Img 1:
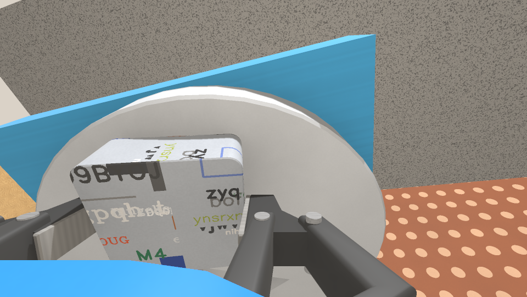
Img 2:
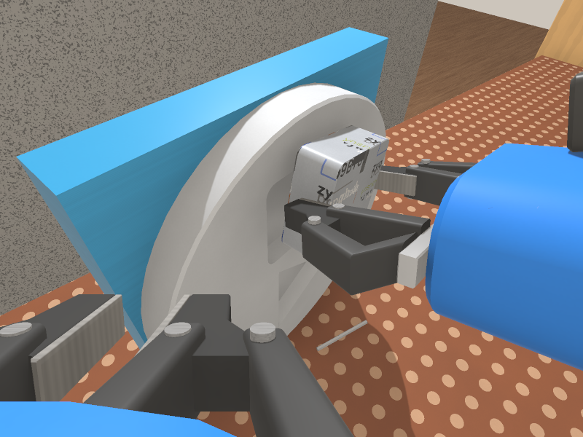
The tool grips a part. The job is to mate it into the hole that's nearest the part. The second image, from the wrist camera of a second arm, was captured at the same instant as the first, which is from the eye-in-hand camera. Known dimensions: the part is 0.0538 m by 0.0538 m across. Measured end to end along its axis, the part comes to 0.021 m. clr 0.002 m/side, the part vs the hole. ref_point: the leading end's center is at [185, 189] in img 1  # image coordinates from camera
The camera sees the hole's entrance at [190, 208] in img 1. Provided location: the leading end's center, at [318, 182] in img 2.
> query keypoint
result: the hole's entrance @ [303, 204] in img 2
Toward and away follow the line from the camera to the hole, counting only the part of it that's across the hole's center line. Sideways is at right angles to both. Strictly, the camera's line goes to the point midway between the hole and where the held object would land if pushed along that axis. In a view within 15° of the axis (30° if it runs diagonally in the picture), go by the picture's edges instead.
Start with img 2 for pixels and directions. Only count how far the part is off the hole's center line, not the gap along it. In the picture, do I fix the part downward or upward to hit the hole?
Fix it downward in the picture.
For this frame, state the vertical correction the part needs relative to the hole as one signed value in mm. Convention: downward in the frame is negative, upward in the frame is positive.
-14 mm
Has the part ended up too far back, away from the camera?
No
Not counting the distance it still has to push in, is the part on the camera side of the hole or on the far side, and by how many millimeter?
On the camera side, 8 mm.
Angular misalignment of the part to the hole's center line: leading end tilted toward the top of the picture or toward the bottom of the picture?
Down
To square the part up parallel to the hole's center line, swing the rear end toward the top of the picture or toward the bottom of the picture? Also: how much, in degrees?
Down, 3°
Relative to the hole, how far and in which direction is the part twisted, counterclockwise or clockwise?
It's twisted 13° clockwise.
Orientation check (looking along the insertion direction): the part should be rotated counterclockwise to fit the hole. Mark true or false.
True
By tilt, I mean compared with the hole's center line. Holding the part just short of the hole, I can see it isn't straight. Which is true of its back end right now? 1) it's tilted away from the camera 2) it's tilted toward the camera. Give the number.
1
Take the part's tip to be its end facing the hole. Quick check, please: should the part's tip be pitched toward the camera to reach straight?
No
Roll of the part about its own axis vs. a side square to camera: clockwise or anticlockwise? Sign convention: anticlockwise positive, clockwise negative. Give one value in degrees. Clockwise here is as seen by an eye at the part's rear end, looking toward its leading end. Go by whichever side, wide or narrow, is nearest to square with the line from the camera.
30
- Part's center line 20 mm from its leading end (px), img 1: [173, 222]
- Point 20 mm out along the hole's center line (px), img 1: [179, 241]
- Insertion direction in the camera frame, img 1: [-0.05, -0.46, 0.89]
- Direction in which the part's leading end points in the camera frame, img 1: [-0.11, -0.44, 0.89]
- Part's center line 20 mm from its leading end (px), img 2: [351, 198]
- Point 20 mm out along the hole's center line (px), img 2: [332, 222]
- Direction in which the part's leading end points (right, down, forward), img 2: [-0.80, -0.44, 0.41]
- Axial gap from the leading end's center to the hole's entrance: 5 mm
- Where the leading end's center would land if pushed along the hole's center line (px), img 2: [310, 178]
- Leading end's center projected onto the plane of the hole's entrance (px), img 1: [188, 183]
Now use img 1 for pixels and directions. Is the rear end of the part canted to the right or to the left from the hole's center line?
Right
